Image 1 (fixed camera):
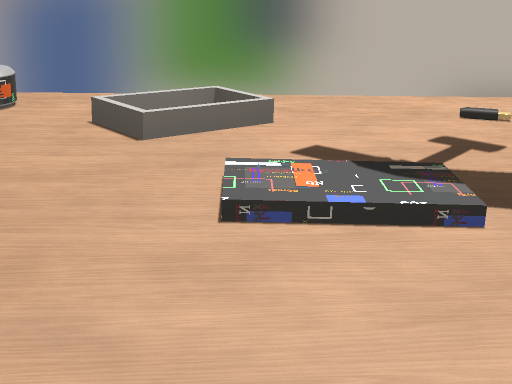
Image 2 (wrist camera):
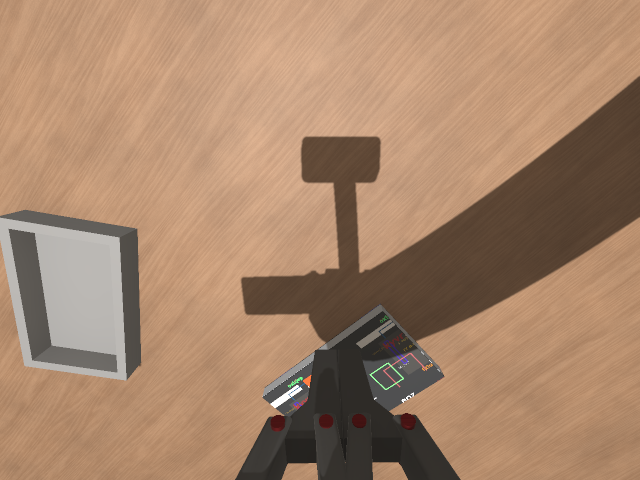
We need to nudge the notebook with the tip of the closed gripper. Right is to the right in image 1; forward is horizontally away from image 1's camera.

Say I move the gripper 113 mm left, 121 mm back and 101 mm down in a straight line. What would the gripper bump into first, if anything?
Nothing
